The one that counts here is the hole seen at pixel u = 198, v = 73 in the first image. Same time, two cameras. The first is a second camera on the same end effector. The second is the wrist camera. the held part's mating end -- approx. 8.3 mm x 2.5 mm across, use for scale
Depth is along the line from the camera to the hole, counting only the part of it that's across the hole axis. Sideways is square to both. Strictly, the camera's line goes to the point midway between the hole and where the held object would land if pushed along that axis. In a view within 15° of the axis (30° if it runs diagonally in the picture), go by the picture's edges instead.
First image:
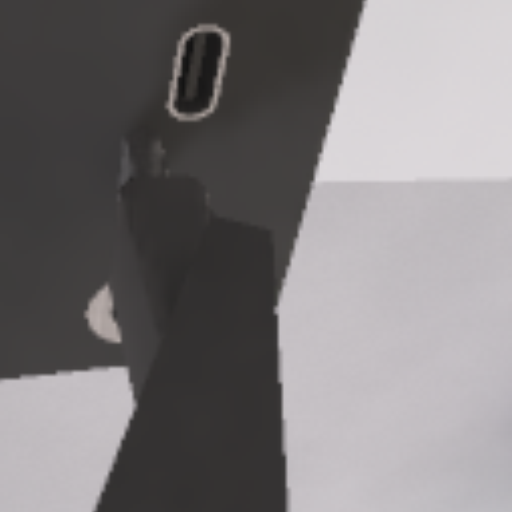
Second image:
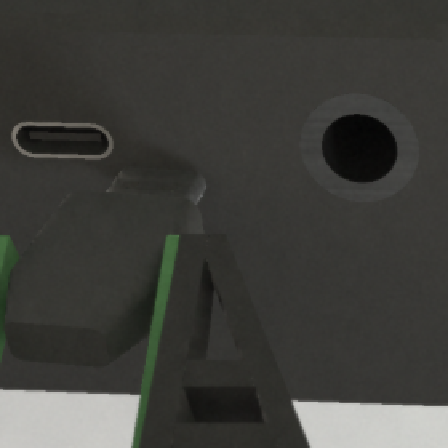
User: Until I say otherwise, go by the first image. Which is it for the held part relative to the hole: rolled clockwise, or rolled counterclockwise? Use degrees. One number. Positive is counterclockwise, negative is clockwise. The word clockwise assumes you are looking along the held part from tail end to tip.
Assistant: 0

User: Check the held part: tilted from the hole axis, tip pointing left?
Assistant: no

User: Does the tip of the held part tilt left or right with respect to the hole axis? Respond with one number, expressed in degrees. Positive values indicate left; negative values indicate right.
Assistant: -2

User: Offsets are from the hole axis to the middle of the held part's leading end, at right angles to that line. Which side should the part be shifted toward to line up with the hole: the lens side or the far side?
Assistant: the lens side

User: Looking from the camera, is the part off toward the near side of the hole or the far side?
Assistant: Far side

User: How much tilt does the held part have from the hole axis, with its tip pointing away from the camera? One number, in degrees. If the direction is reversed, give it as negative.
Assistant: 6

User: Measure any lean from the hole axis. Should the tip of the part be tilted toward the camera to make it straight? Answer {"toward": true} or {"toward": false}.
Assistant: {"toward": true}

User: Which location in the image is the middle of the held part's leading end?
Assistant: (137, 166)

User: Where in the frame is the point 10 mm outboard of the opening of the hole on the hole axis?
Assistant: (234, 178)

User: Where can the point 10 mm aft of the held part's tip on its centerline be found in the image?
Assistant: (161, 263)

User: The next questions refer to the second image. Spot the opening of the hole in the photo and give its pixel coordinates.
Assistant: (62, 140)

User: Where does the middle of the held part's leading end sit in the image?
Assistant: (163, 179)

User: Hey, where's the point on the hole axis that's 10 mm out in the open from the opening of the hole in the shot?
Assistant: (24, 191)

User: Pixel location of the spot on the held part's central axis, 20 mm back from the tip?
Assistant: (81, 306)

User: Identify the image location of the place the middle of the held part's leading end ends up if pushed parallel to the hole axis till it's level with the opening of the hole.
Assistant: (165, 176)

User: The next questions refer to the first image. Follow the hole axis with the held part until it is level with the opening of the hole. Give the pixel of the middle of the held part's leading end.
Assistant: (135, 161)
